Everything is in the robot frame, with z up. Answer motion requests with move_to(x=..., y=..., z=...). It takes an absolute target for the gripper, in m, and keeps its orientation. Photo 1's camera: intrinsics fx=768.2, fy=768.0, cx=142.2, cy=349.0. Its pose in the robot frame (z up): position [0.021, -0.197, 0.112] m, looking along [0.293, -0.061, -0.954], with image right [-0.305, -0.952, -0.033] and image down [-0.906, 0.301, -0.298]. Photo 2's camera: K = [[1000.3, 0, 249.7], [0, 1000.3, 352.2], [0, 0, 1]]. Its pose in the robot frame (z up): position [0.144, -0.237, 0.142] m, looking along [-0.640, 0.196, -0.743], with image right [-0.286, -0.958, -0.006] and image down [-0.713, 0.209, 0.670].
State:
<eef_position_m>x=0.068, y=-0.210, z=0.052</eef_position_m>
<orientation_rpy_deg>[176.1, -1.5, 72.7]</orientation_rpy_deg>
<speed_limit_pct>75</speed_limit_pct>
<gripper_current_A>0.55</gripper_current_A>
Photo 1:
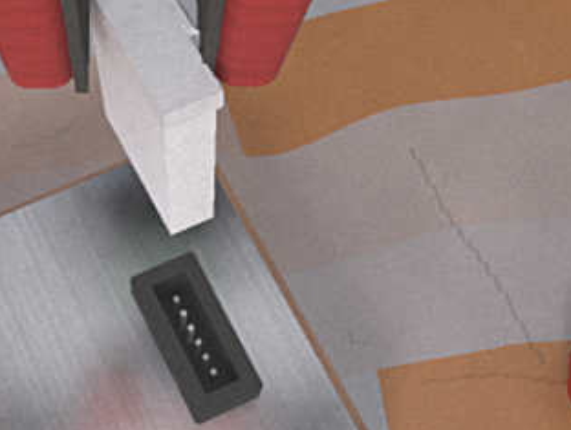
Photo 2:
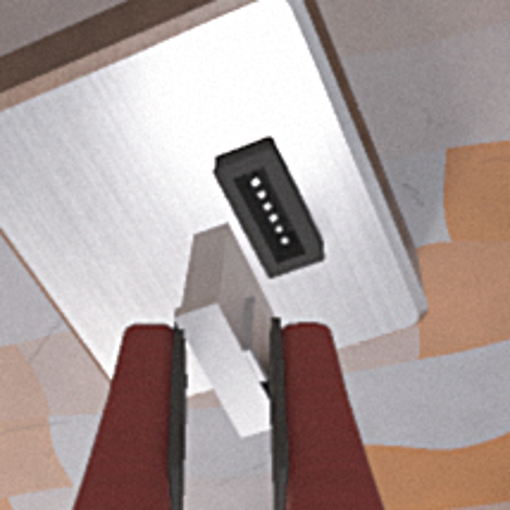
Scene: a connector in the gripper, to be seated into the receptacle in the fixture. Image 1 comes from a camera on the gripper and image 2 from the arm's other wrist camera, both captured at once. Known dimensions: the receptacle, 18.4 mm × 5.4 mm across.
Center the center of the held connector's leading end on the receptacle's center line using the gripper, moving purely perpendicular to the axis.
move_to(x=0.057, y=-0.212, z=0.052)
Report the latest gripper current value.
0.55 A
